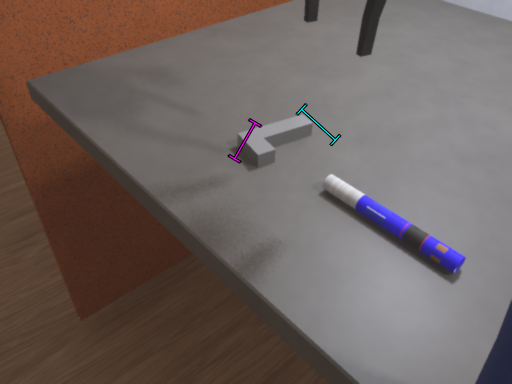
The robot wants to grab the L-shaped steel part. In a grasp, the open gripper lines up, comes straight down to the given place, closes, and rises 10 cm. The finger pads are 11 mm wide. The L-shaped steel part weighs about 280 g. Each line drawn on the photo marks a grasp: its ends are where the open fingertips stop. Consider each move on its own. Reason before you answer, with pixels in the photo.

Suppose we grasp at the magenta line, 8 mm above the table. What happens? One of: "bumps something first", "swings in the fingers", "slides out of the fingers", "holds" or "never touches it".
Open fingertips: (234, 158) and (255, 122)
Way in: clear.
The fingers overlap it by 8 mm from their tips.
They meet a corner or a slope.
That's too steep for friction to hold.
Answer: slides out of the fingers

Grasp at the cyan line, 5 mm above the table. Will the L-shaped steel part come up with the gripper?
Open fingertips: (301, 109) and (335, 140)
Way in: clear.
Between the pads: nothing. They close 9 mm to the side of it.
Answer: No.
